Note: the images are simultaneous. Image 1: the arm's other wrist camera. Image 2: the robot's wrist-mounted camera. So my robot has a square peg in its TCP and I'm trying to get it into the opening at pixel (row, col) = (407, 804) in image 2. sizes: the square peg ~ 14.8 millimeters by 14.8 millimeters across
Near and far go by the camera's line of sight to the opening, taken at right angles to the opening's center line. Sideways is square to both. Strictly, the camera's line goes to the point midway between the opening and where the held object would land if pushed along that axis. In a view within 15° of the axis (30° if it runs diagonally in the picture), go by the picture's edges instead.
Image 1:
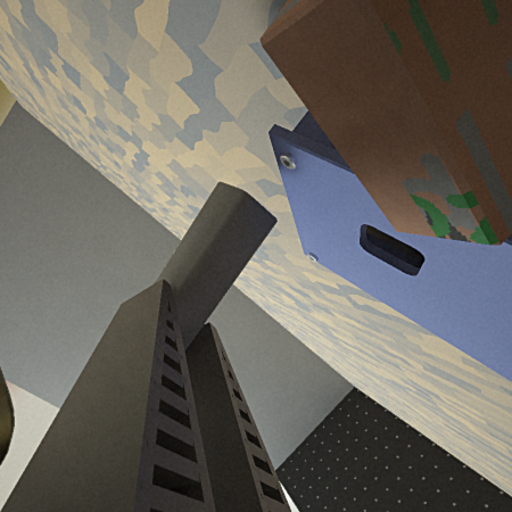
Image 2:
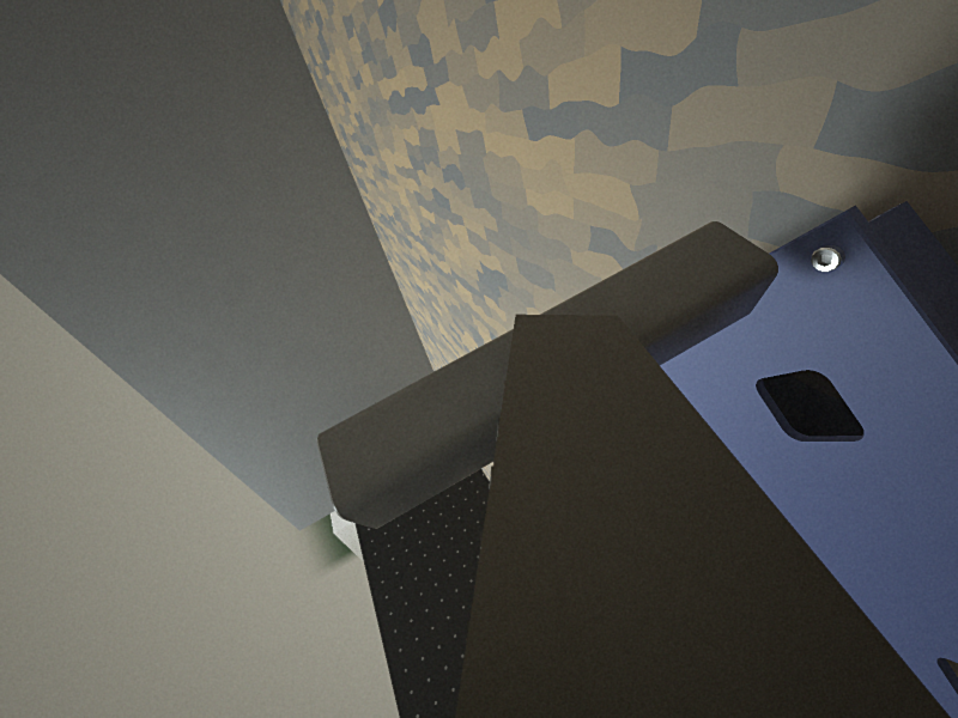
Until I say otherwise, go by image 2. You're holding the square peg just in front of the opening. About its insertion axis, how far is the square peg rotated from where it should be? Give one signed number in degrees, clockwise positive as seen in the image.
-25°
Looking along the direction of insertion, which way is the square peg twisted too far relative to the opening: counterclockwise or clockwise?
counterclockwise
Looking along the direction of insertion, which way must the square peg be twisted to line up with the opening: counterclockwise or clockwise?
clockwise
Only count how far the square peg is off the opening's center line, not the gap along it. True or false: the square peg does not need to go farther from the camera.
False
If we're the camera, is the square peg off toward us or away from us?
toward us
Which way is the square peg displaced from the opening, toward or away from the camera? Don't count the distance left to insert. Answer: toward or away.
toward
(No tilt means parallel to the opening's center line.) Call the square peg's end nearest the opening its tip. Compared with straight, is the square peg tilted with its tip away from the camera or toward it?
It's tilted with its tip toward the camera.
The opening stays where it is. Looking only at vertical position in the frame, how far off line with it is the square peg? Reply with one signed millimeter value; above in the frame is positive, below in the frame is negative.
+29 mm
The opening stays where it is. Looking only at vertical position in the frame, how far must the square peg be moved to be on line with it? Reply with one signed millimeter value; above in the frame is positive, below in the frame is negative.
-29 mm
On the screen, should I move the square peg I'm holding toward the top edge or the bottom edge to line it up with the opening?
bottom
